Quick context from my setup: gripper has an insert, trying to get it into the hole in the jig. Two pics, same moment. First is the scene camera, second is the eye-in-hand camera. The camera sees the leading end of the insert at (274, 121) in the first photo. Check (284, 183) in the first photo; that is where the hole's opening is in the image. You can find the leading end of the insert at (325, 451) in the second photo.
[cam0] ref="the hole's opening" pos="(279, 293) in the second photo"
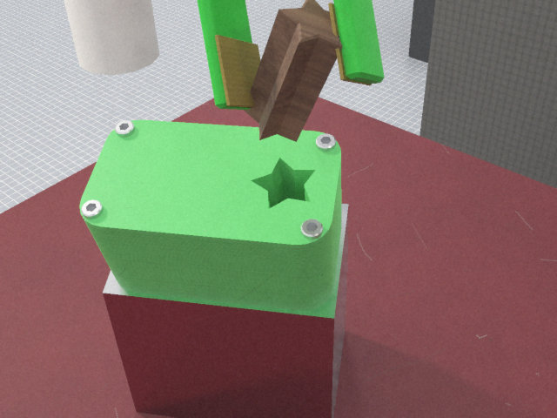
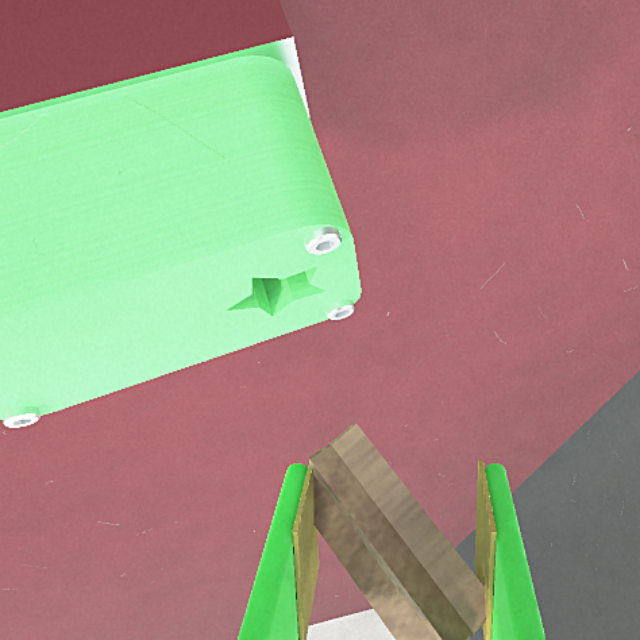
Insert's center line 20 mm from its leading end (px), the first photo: (294, 71)
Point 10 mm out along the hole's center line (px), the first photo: (282, 162)
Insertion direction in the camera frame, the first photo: [0.08, 0.60, 0.80]
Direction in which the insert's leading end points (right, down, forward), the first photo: [-0.26, 0.50, 0.83]
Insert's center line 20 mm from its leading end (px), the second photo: (396, 545)
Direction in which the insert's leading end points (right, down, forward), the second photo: [-0.65, -0.70, 0.32]
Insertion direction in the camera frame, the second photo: [-0.34, -0.83, 0.43]
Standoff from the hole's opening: 31 mm
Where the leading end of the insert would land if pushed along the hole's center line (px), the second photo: (281, 300)
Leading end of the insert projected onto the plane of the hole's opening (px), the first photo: (282, 192)
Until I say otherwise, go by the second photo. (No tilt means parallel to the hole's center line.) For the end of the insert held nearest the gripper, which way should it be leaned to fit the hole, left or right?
left
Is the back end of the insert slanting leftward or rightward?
It slants rightward.
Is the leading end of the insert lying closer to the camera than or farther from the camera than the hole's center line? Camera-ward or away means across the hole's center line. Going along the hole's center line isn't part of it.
Farther
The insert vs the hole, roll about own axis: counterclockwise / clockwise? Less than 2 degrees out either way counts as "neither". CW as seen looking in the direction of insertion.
neither
